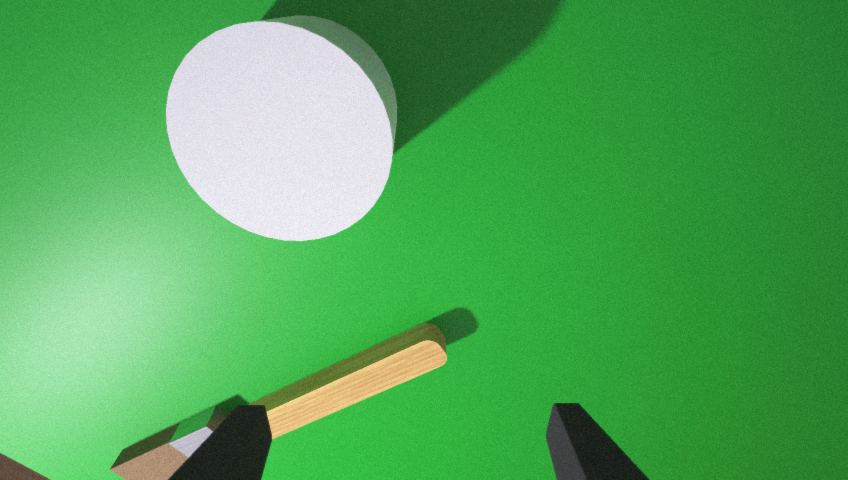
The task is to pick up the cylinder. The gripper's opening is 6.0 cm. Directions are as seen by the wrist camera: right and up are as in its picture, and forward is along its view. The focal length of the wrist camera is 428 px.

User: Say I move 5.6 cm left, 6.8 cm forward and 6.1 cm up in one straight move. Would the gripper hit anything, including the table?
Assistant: Yes

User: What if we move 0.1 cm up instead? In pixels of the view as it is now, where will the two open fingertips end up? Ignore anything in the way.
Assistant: (268, 414) and (549, 412)

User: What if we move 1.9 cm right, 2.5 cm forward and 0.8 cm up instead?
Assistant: (374, 352) and (593, 351)

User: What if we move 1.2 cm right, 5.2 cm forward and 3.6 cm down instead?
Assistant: (360, 463) and (539, 461)

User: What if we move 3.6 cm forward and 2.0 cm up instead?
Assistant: (312, 301) and (514, 301)

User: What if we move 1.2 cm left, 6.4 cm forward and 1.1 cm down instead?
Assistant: (300, 377) and (465, 376)

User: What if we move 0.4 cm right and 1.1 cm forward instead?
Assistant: (302, 400) and (552, 399)

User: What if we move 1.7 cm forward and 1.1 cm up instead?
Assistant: (293, 347) and (529, 347)
